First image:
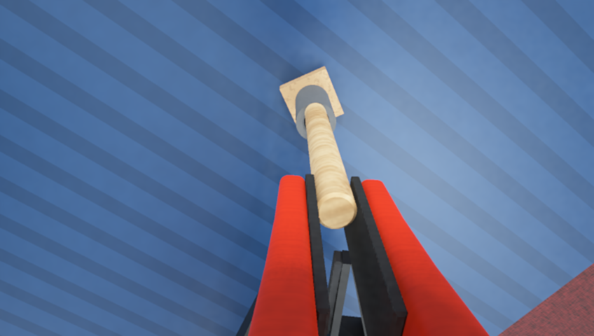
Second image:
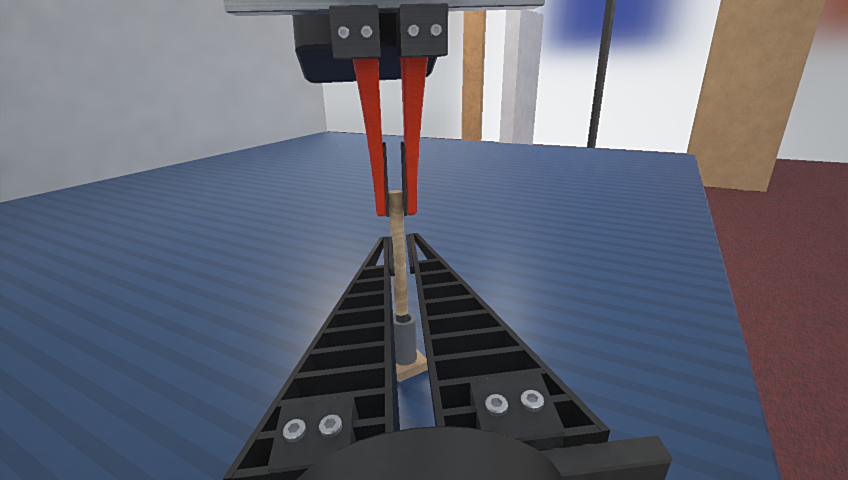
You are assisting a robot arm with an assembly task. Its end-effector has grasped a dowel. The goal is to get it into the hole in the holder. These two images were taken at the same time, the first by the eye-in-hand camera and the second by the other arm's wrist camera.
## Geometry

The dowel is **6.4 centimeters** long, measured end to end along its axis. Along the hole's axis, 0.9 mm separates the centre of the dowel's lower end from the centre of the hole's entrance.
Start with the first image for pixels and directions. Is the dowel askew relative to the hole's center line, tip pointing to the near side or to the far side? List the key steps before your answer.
If it were straight, the dowel would be seen about 17° from end-on
It's seen about 14° from end-on
Its rear end leans 17 - 14 = 3° to the near side, so its tip points to the far side
=> far side
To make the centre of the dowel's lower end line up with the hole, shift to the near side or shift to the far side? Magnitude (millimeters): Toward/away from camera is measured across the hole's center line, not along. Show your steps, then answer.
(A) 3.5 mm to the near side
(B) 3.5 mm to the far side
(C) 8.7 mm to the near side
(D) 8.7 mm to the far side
The first image: tip at (315, 113), hole at (316, 122)
The second image: tip at (401, 313), hole at (403, 318)
Let g be the gap along the axis, d the offset away from the first image's camera, and s the offset to the right in the first image
s ≈ 0.3 mm
In the first image it looks -3.0 mm out along the axis: 0.32 g + 0.95 d = -3.0
In the second image it looks 2.6 mm out along the axis: 0.84 g - 0.52 d + 0.16 s = 2.6
Solving: g = 0.9 mm, d = -3.5 mm
=> B
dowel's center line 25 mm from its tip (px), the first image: (320, 137)
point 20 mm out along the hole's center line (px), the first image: (320, 145)
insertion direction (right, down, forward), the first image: [-0.01, -0.42, 0.91]
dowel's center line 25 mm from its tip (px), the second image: (399, 268)
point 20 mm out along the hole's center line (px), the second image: (401, 283)
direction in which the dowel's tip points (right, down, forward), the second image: [0.04, 0.94, 0.34]
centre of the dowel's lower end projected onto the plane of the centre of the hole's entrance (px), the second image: (401, 314)
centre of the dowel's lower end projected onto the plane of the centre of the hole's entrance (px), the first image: (315, 112)
